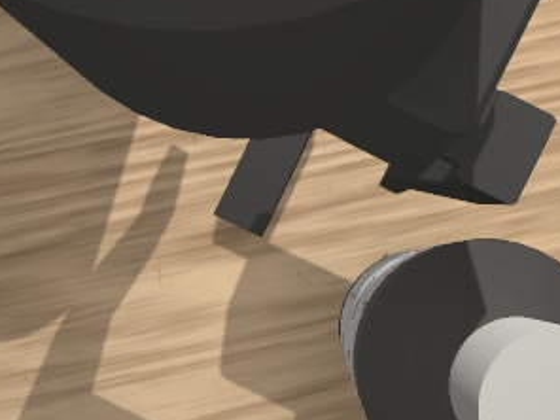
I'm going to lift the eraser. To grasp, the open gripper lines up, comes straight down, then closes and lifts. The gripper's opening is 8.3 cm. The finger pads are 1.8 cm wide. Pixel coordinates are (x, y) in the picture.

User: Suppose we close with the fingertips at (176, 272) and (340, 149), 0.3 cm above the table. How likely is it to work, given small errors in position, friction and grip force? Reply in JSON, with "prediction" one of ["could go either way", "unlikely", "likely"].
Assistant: {"prediction": "could go either way"}
